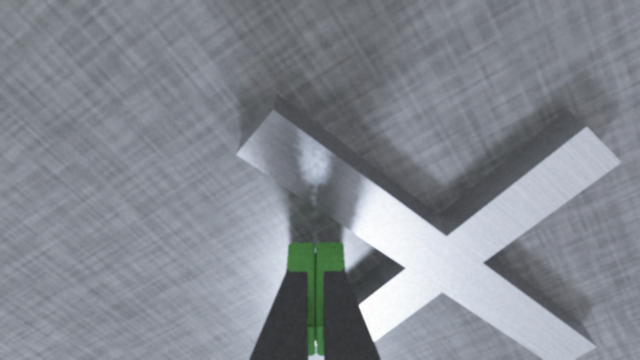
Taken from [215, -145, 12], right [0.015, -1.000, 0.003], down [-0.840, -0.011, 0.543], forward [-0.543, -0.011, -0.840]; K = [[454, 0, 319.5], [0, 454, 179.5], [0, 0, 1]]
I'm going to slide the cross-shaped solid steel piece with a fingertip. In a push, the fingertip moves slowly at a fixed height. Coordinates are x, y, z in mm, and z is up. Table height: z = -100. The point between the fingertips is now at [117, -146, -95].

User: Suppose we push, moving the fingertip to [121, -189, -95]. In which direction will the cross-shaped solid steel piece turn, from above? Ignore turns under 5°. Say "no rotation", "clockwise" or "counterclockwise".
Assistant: no rotation
